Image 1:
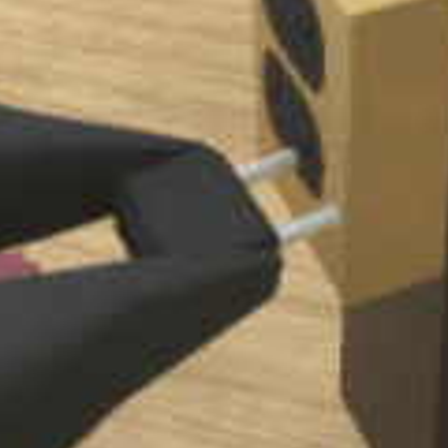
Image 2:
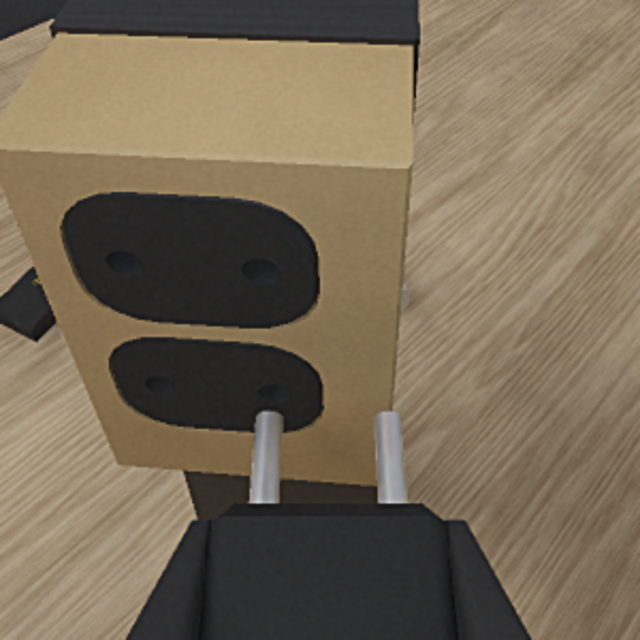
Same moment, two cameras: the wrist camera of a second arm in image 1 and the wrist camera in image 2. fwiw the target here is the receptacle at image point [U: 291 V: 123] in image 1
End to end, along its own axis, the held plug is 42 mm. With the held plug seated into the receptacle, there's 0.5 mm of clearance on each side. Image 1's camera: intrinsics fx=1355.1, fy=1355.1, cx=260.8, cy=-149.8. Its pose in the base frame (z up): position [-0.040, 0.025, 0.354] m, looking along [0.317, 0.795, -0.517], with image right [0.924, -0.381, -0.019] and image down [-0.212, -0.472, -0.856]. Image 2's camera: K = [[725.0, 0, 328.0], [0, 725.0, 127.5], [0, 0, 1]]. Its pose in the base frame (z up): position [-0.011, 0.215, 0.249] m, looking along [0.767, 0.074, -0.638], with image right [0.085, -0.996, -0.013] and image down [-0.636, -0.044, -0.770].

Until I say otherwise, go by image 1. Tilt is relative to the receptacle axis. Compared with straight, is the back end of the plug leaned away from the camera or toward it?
Toward the camera
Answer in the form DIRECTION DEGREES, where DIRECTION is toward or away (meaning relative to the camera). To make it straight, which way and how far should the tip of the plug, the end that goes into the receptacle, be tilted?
toward 3.3
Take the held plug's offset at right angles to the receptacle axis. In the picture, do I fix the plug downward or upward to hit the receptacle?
Fix it upward in the picture.
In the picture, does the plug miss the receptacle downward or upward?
It misses downward in the picture.
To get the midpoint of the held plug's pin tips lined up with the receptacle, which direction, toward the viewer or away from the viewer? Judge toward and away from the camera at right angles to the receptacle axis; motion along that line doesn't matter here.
Away
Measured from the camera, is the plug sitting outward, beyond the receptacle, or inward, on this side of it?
Inward
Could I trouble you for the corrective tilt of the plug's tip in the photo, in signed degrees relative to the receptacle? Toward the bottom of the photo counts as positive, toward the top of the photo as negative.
+3.6°
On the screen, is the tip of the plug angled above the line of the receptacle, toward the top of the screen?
Yes
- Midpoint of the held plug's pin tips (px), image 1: (316, 184)
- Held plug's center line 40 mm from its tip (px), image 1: (147, 251)
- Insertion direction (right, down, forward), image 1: [0.92, -0.21, 0.32]
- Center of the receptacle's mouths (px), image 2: (217, 389)
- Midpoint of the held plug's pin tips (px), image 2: (328, 415)
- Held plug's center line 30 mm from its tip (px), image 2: (328, 633)
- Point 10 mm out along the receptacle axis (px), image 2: (204, 448)
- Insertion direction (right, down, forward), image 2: [0.08, -0.64, 0.77]
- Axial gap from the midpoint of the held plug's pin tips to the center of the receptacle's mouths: 2.3 mm
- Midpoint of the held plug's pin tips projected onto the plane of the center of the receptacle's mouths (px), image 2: (329, 402)
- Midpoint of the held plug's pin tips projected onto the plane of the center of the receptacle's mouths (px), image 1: (325, 181)
